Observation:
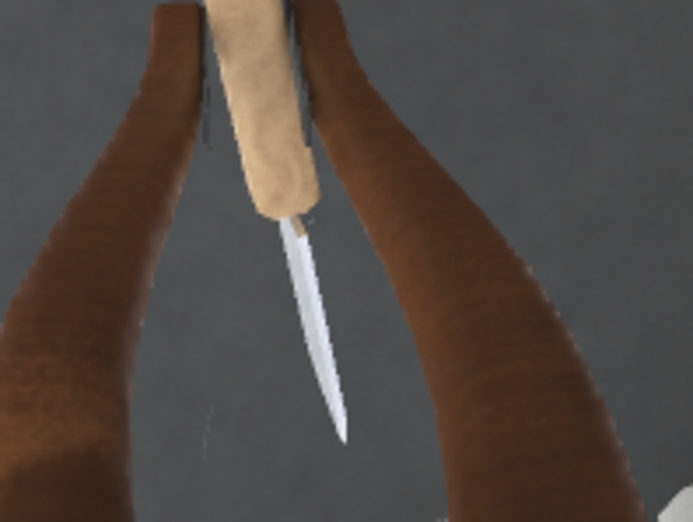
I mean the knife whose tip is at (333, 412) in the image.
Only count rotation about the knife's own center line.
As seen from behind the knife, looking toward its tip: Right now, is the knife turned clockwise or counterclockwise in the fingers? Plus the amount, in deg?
9° counterclockwise
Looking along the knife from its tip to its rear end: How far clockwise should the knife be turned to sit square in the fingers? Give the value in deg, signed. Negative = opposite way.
-9
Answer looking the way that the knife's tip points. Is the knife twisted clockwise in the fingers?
no
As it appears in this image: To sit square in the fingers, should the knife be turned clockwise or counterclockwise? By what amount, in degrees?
9° clockwise
